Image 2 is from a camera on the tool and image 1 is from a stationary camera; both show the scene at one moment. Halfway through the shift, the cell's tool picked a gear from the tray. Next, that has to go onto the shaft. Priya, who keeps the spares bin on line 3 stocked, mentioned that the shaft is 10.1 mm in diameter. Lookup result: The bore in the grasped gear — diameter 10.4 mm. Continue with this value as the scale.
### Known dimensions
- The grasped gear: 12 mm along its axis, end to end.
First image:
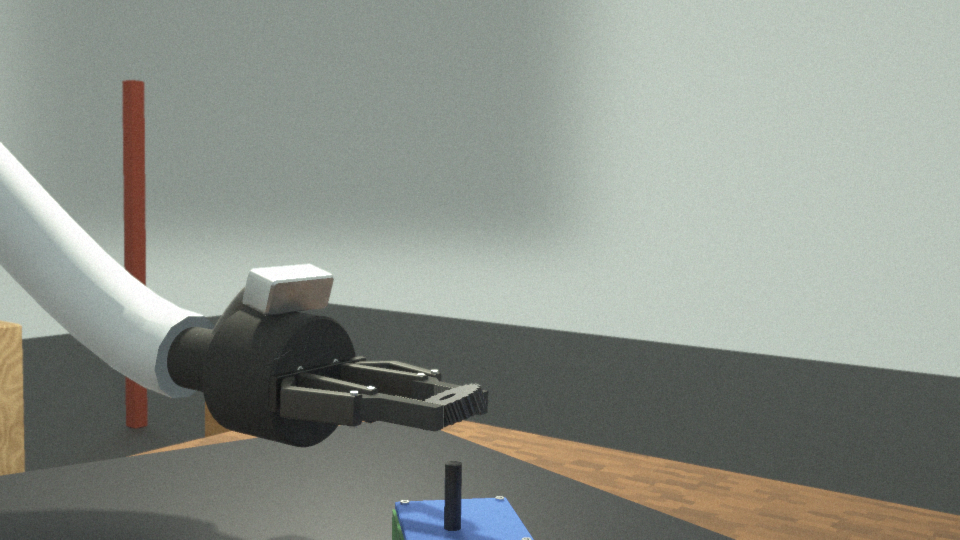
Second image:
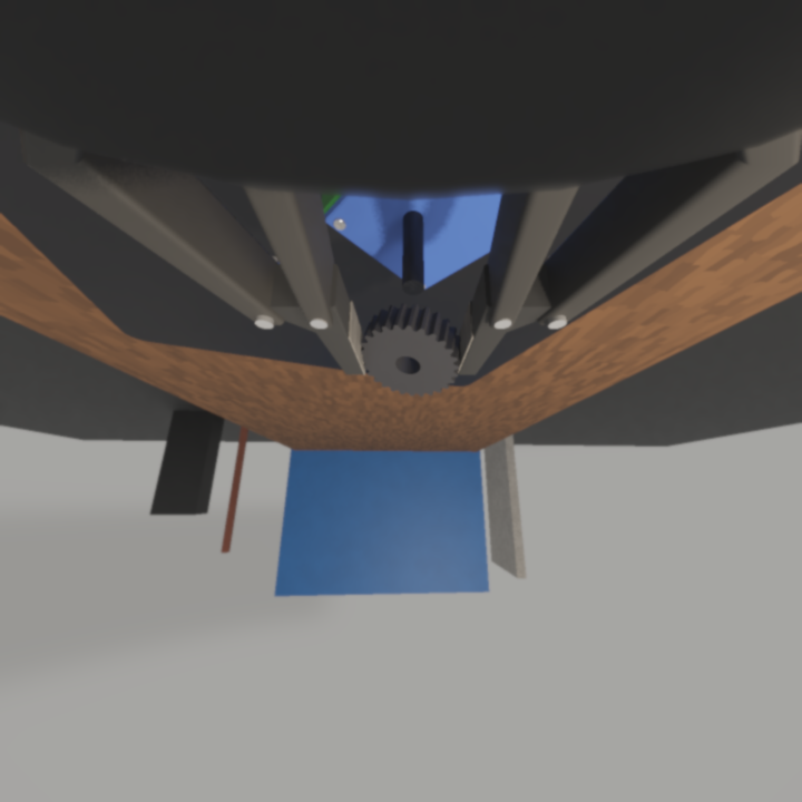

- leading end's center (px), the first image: (454, 416)
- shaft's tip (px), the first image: (453, 463)
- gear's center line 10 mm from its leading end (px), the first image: (448, 400)
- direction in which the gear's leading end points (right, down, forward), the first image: [0.33, 0.94, 0.08]
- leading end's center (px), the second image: (413, 344)
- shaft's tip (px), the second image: (413, 288)
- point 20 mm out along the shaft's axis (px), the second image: (413, 327)
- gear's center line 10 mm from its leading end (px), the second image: (408, 361)
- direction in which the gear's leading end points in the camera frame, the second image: [0.19, -0.82, 0.55]
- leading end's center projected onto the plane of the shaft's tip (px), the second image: (413, 287)
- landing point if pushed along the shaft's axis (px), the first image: (453, 463)

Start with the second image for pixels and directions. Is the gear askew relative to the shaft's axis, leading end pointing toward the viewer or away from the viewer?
away

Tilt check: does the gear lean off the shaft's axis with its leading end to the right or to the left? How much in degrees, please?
right, 11 degrees

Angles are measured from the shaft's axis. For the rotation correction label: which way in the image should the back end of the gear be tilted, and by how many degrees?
Right, 11°

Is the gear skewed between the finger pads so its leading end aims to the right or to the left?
right
